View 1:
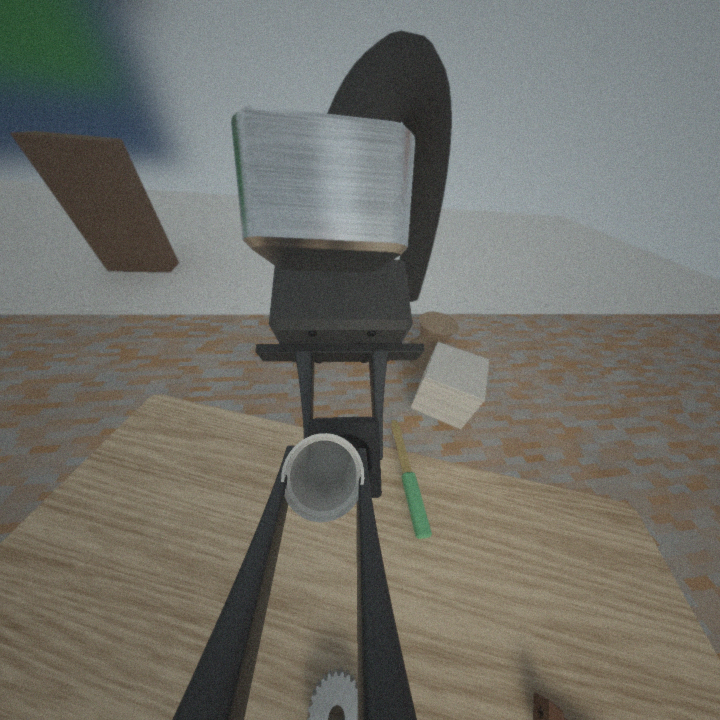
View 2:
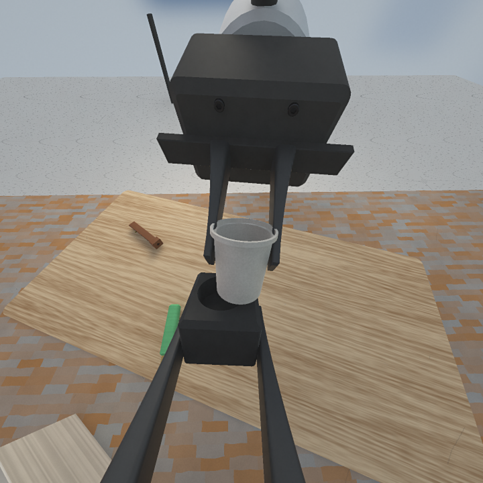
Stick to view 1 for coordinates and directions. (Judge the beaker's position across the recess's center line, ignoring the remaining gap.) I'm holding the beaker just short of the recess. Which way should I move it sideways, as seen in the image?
Right.
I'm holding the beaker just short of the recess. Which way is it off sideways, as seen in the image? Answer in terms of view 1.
Left.
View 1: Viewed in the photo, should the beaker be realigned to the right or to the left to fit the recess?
Right
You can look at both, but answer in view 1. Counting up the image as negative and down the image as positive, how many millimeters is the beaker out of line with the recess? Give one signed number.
-3 mm
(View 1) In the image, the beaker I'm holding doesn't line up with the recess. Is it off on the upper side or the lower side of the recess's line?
upper
